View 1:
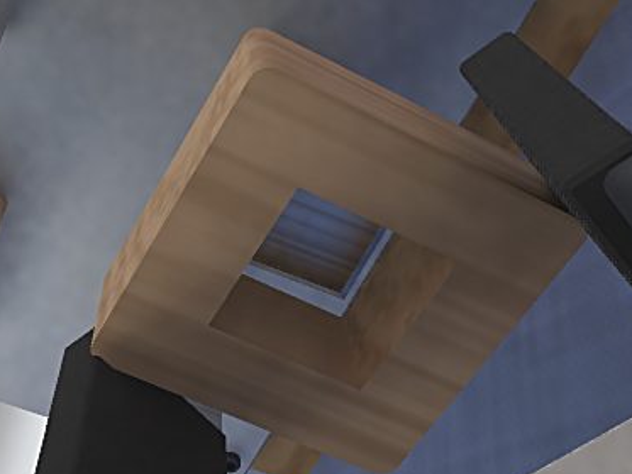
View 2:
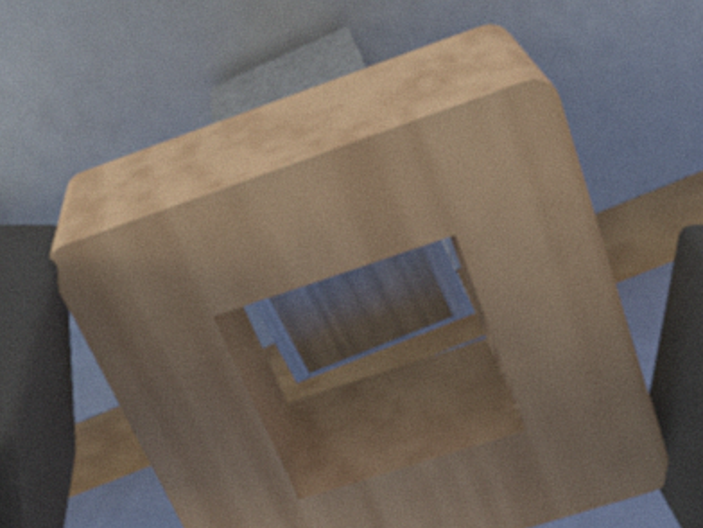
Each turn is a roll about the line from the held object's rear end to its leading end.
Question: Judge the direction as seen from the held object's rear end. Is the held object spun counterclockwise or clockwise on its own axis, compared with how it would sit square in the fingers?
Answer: Counterclockwise
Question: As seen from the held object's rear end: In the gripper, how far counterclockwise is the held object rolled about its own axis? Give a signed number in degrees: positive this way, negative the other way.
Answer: 21.9
